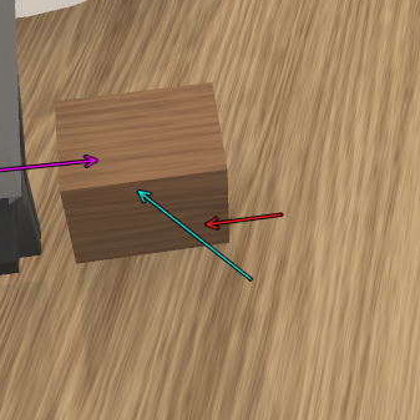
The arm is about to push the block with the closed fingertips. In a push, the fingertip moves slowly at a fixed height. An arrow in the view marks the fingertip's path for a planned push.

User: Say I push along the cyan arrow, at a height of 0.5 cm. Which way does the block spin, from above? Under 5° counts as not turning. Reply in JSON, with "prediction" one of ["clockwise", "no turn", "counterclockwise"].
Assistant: {"prediction": "counterclockwise"}
